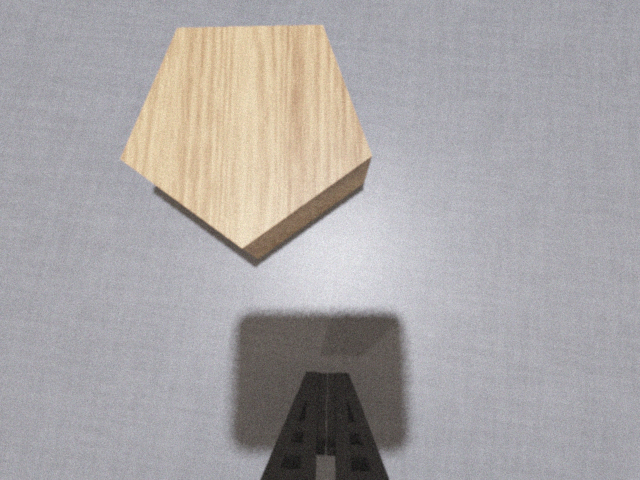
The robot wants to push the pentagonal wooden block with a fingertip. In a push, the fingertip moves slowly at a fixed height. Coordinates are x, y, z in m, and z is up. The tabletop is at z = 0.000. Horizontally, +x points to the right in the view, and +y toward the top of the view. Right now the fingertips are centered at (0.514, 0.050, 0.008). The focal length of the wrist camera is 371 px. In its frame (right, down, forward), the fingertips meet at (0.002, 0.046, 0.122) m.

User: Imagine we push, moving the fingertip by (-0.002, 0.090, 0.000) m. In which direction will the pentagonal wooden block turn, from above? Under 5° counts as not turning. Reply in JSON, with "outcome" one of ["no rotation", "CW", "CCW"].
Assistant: {"outcome": "CCW"}

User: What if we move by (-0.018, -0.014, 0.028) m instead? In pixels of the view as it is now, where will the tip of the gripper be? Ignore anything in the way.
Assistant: (253, 460)

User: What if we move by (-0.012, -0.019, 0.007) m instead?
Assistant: (289, 450)
